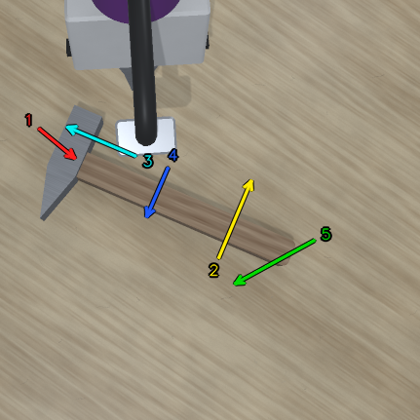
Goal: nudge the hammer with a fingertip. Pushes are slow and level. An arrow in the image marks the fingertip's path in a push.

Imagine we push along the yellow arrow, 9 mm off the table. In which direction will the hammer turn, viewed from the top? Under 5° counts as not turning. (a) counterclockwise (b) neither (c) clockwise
a
